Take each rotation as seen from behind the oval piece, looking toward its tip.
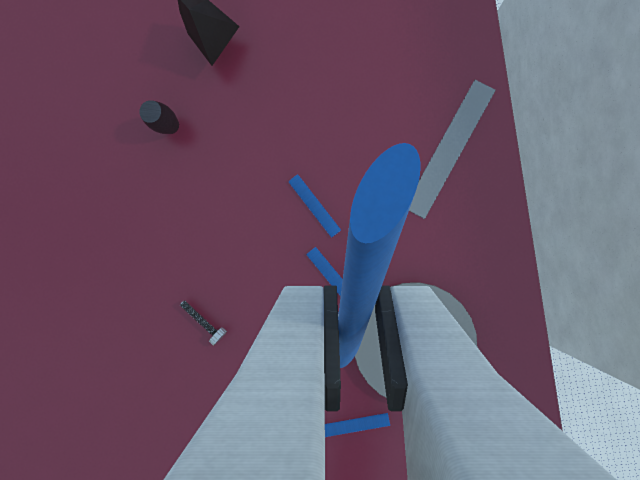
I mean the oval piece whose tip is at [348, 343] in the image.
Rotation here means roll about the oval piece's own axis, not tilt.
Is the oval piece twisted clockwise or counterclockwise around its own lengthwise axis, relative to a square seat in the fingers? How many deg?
clockwise, 26 degrees

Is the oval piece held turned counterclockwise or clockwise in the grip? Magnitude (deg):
clockwise, 26 degrees
